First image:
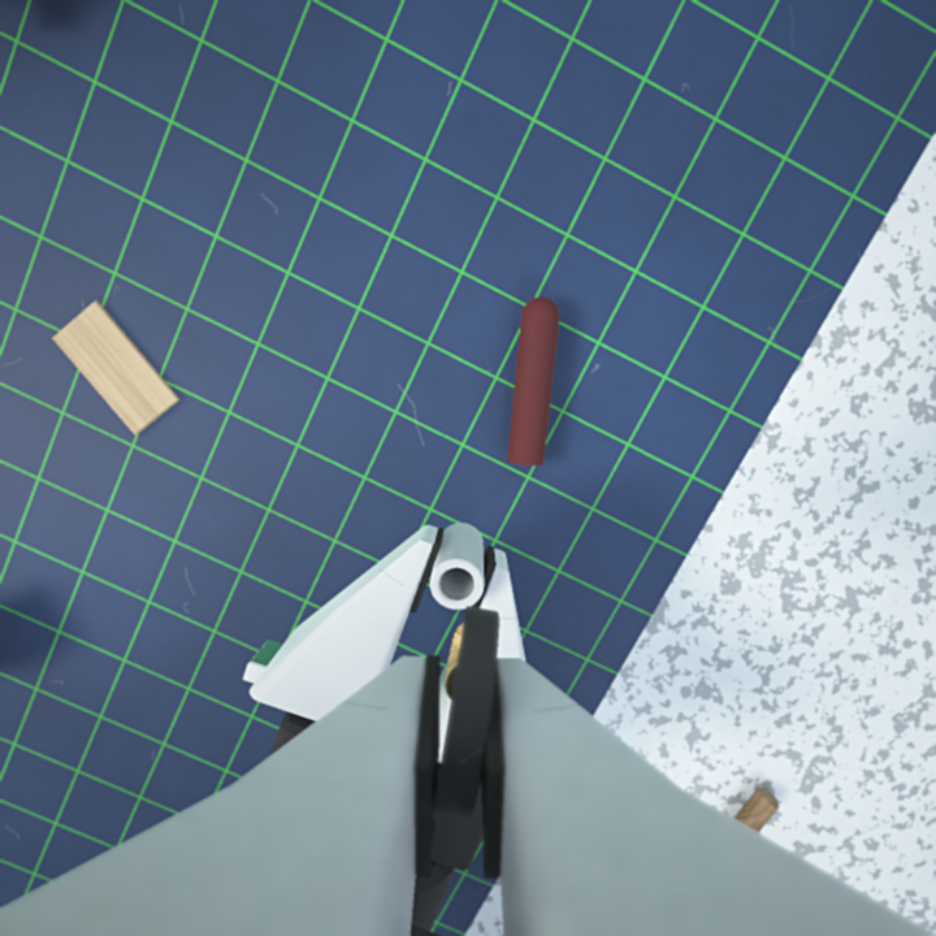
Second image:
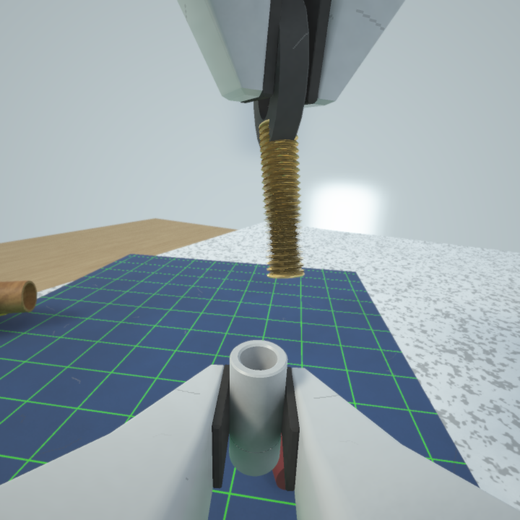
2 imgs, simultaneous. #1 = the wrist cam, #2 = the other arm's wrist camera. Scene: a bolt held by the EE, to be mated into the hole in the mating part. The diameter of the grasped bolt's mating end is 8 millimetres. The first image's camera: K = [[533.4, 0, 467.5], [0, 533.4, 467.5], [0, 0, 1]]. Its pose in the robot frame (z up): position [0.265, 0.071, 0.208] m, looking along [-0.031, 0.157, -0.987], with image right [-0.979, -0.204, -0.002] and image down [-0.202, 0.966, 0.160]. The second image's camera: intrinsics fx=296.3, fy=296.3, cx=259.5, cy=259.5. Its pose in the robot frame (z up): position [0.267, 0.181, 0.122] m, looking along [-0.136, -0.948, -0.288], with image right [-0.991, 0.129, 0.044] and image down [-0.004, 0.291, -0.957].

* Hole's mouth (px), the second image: (258, 355)
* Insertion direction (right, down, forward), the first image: [0.02, -0.20, 0.98]
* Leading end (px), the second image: (285, 276)
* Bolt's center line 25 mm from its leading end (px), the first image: (469, 673)
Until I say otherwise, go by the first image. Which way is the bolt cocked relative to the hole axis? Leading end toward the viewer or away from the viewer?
Away
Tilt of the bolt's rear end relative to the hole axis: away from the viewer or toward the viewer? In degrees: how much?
16° toward
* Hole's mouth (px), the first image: (457, 585)
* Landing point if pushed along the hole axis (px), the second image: (279, 360)
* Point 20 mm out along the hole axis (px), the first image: (453, 623)
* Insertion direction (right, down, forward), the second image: [-0.04, 0.94, 0.33]
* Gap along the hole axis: 21.2 mm
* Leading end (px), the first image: (472, 639)
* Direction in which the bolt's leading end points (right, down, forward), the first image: [0.02, 0.09, 1.00]
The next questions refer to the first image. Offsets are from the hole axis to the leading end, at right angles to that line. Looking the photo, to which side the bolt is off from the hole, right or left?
Right
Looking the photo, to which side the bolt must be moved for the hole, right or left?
Left
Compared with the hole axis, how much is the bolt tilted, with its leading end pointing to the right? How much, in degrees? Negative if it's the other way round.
1
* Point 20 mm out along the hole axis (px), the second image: (262, 277)
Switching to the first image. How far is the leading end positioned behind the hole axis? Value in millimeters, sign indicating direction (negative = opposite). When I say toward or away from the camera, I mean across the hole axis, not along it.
2.7
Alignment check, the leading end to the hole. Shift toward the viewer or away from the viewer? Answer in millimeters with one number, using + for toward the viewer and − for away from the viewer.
2.7
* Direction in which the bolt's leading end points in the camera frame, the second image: [0.06, 1.00, 0.07]
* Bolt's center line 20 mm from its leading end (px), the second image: (280, 178)
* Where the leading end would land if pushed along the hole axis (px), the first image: (473, 596)
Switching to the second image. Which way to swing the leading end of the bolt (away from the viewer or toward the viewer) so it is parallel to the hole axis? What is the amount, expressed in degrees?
15° away
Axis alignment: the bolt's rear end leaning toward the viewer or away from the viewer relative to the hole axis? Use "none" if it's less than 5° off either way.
Away
